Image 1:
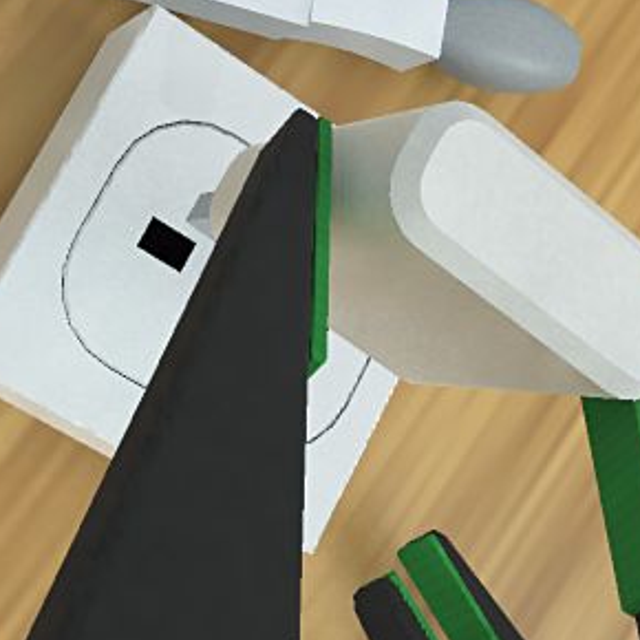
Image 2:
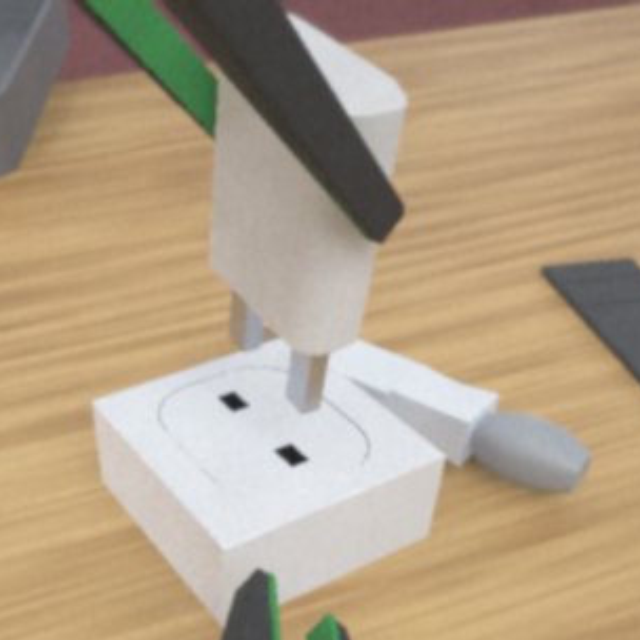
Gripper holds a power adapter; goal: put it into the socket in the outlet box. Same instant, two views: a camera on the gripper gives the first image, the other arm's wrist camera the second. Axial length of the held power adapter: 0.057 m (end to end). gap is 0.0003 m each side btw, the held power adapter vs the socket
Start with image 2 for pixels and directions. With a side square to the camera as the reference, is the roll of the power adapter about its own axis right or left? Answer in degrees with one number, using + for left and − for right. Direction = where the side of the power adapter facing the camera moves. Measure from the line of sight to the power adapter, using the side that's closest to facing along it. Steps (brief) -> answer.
Across its leading end, its midline runs from [263, 376] to [280, 371]
Square to the camera, that would run from [262, 372] to [282, 374]
So it's rolled about 35° right
=> -35
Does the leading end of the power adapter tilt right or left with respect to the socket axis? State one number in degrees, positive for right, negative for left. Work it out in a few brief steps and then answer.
Leading end at [272, 373]
50 mm back along its center line: [305, 98]
If it were straight, that would be at [283, 90]
The difference has a component of 22.0 px right
At about 6.46 px/mm, that's 22.0 / 6.46 = 3.4 mm
Its back end leans asin(3.4 / 50) = 4° that way, so its leading end points left
=> -4
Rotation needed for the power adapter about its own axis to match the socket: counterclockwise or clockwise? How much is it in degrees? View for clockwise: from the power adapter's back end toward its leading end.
2 degrees counterclockwise
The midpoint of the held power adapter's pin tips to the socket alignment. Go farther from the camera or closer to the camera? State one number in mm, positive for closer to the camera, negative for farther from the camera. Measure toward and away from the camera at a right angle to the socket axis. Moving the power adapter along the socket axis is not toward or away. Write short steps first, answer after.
Image 2: leading end at [272, 373], socket at [261, 427]
Image 1: leading end at [279, 270], socket at [236, 287]
Let g be the gap along the axis, d the offset away from image 2's camera, and s the offset to the right in image 2
s ≈ 1.8 mm
In image 2 it looks 10.4 mm out along the axis: 0.82 g + 0.58 d = 10.4
In image 1 it looks -1.6 mm across the axis (down is positive): -0.94 d - 0.35 s = -1.6
Solving: g = 12.0 mm, d = 1.0 mm
=> 1.0
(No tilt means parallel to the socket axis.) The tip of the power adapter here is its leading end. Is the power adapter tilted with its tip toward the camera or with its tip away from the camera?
It's tilted 3° with its tip away from the camera.
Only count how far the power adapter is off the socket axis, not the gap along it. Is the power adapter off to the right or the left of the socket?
It's off to the right.
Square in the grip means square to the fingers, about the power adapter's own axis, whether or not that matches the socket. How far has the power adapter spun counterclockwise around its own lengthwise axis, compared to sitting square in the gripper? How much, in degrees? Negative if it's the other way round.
-2
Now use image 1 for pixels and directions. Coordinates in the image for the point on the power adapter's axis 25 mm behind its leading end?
[383, 264]
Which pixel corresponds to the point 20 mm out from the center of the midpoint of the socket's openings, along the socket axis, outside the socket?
[296, 282]
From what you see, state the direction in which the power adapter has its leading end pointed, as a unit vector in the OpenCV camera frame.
[-0.50, 0.02, 0.86]
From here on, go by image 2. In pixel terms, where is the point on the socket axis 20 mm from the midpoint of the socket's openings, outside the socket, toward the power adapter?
[264, 339]
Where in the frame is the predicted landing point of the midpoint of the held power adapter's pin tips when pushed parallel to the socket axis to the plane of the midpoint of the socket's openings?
[270, 424]
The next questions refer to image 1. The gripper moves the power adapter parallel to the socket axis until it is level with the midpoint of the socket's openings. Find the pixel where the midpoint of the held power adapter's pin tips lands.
[244, 274]
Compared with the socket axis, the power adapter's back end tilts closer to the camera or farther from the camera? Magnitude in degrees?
5 degrees farther
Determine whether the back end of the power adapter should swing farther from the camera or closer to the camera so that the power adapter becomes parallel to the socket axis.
Closer
